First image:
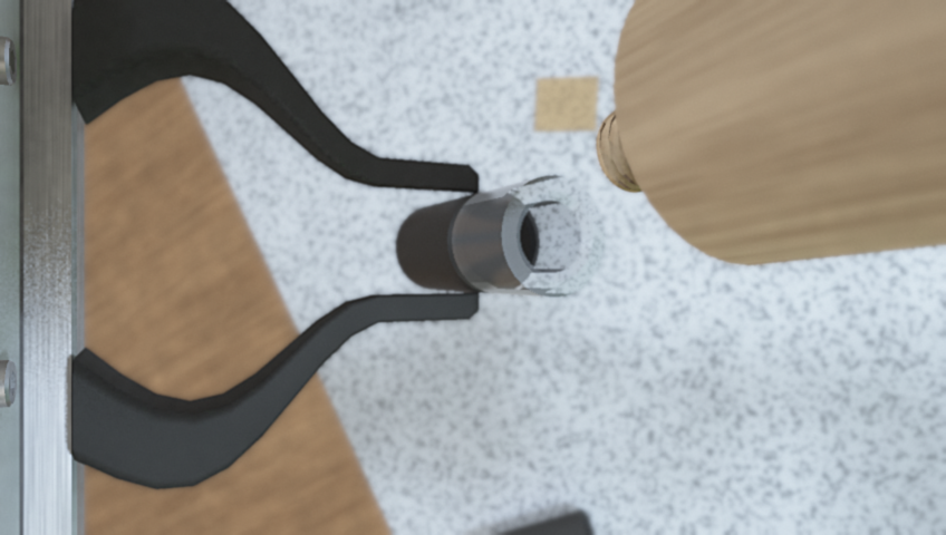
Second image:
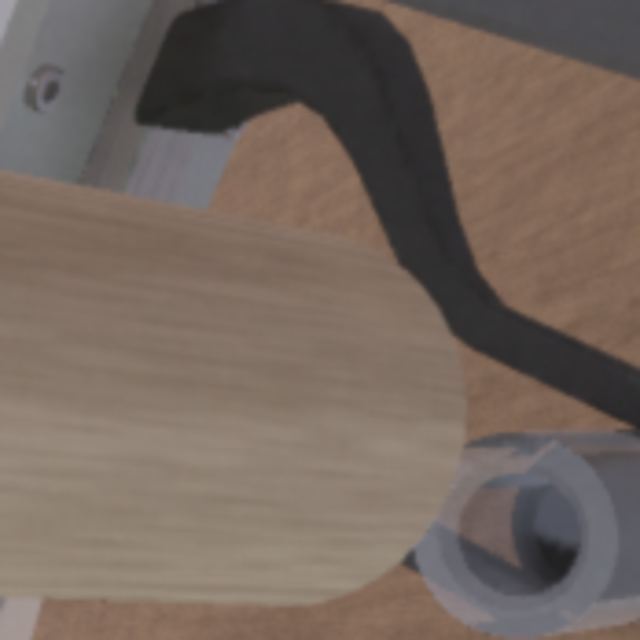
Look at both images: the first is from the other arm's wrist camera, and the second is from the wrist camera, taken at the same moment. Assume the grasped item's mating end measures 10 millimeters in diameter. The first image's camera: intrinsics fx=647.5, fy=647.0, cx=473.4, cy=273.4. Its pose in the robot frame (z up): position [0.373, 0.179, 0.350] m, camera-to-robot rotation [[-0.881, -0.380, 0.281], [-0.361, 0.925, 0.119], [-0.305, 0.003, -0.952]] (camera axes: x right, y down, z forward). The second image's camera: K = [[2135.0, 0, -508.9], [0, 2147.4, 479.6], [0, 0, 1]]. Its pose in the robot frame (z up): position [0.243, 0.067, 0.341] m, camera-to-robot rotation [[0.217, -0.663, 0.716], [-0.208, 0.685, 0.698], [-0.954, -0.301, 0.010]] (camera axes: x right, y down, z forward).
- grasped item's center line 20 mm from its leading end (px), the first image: [780, 95]
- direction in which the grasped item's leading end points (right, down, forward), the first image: [-0.41, 0.06, 0.91]
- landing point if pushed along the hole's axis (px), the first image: [532, 176]
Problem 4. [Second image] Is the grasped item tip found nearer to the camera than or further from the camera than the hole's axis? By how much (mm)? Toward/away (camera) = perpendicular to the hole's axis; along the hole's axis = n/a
0.8 mm nearer
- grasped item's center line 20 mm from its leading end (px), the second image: [253, 415]
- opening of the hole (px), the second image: [511, 535]
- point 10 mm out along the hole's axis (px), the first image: [598, 232]
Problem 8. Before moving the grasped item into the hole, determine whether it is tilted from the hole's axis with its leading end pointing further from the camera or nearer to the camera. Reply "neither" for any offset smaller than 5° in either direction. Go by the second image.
neither
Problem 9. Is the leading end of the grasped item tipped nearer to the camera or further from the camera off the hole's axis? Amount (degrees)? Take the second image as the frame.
0°
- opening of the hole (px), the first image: [555, 236]
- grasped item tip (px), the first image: [630, 151]
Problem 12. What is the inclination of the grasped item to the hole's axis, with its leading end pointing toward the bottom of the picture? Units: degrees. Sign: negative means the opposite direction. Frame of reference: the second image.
+4
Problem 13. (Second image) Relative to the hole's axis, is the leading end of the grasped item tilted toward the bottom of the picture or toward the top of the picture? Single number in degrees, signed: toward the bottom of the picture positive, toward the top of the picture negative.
+4
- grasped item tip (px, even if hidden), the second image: [389, 430]
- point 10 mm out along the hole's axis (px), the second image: [455, 540]
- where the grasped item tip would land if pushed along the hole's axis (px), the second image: [514, 428]
